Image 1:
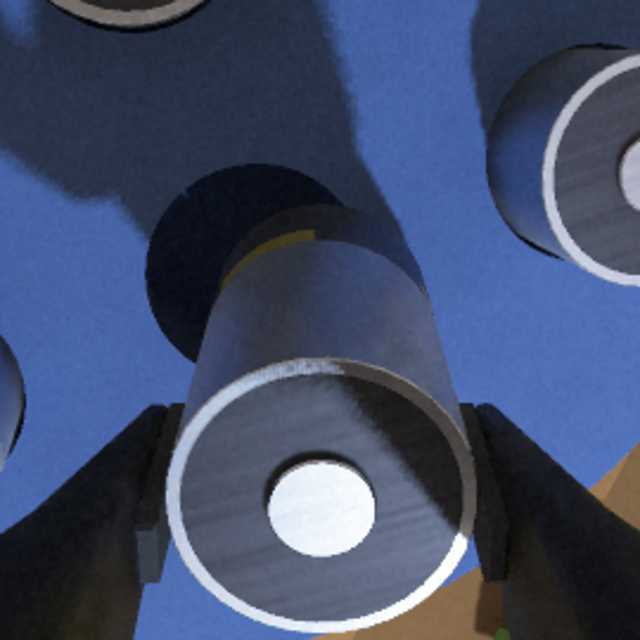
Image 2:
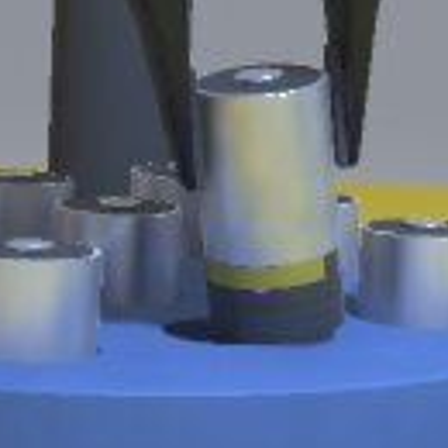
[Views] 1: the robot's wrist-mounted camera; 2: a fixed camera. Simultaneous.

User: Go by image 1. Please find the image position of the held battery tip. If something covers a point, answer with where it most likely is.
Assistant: [321, 305]
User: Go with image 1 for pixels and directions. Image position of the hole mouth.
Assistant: [257, 274]
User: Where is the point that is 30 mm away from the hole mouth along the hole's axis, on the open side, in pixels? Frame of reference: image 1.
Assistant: [279, 322]
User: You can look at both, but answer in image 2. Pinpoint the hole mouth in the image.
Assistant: [233, 331]
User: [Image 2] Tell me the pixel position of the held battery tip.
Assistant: [277, 322]
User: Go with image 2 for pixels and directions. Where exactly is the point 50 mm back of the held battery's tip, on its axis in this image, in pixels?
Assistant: [262, 123]
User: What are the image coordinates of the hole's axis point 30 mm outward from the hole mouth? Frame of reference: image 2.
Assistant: [239, 209]
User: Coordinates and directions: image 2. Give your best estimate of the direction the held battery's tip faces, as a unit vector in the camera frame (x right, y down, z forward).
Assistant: [0.05, 0.97, 0.25]
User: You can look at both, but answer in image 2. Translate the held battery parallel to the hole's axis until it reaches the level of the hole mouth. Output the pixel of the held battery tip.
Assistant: [277, 334]
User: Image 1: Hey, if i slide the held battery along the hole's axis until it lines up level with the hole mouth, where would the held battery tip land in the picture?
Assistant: [318, 301]
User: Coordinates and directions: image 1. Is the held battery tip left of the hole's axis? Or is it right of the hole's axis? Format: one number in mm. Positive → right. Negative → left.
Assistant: 9.7
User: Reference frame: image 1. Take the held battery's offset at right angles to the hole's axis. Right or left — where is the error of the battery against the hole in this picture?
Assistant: Right
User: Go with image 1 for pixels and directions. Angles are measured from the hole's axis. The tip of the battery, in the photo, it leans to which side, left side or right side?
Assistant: right
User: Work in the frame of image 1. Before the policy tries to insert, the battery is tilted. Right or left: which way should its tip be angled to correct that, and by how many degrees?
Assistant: Left, 8.9 degrees
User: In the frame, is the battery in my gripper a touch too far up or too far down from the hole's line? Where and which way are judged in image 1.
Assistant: down
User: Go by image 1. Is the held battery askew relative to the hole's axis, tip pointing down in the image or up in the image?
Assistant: up
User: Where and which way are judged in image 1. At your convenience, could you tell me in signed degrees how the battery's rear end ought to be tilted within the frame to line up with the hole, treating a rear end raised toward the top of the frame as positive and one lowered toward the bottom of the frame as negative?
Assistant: +6.1°
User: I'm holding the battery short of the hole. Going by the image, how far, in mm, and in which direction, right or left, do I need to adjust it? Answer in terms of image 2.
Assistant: 10.6 mm, left
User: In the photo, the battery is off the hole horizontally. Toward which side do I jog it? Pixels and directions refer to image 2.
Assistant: The left side
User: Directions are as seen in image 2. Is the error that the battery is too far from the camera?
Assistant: No
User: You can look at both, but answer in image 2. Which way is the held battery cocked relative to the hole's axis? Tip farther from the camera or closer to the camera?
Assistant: farther
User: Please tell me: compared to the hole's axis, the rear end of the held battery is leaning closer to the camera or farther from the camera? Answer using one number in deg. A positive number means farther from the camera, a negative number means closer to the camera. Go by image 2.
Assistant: -8.3
